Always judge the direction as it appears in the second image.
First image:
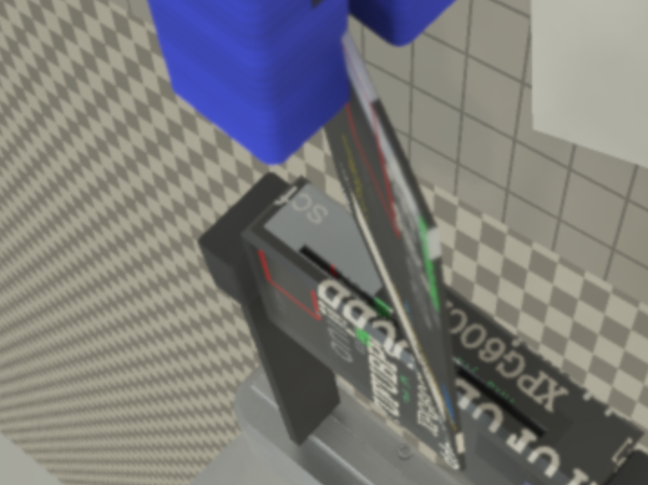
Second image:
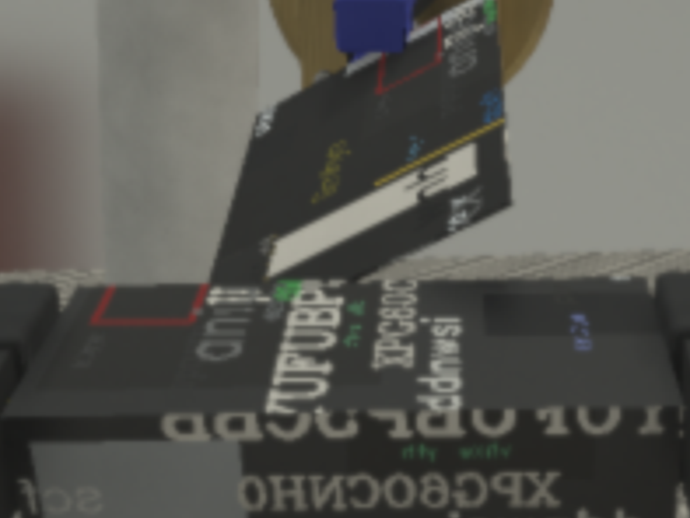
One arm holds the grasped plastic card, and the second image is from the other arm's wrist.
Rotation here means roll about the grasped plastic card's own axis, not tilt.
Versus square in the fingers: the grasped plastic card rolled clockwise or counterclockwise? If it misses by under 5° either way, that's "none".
Counterclockwise
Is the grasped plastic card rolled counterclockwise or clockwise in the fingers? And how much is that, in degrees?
28° counterclockwise
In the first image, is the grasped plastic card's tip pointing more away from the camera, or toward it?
Away
